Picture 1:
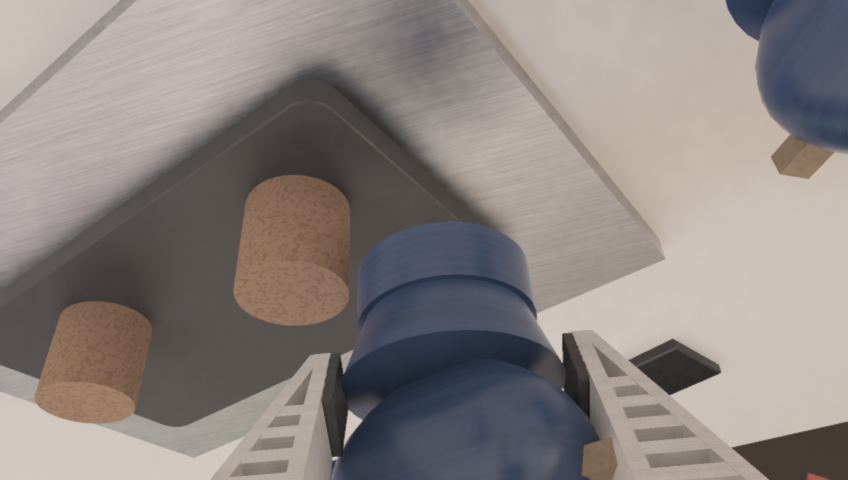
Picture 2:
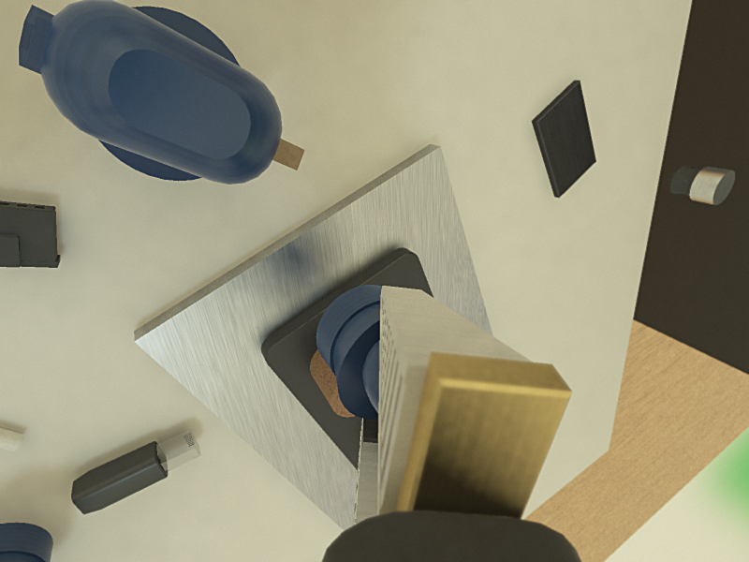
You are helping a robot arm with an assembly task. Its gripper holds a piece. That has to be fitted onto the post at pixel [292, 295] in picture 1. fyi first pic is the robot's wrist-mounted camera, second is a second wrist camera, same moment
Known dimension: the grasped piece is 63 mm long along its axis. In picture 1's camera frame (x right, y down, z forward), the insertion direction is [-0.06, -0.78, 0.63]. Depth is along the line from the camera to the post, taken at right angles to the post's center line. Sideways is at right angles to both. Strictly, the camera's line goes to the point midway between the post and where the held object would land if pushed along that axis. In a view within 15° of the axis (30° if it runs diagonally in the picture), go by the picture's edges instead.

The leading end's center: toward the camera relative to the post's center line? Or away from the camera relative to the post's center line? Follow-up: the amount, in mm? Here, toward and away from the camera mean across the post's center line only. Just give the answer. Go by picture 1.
Toward, 9.1 mm

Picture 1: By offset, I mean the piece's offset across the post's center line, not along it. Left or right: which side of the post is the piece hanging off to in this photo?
right

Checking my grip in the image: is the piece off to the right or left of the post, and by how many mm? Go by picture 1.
Right, 33.4 mm

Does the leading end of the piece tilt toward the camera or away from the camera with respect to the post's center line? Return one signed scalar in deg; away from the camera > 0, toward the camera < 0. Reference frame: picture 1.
0

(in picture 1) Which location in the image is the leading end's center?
(443, 275)

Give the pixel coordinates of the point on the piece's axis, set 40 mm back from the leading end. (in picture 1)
(458, 453)

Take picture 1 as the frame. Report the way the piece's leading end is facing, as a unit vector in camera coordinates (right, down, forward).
[-0.05, -0.78, 0.62]

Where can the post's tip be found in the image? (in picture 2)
(358, 392)

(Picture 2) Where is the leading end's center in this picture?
(360, 327)

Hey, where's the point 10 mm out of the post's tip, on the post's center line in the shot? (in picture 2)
(369, 407)

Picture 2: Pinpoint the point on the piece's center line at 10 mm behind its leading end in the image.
(372, 340)

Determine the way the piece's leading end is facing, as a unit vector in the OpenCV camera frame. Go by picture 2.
[-0.48, -0.41, 0.78]

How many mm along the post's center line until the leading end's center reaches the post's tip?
1.7 mm

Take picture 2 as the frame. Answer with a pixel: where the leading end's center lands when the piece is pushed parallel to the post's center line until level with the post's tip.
(358, 325)

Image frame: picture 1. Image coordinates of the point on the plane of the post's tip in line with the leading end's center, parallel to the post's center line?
(442, 269)
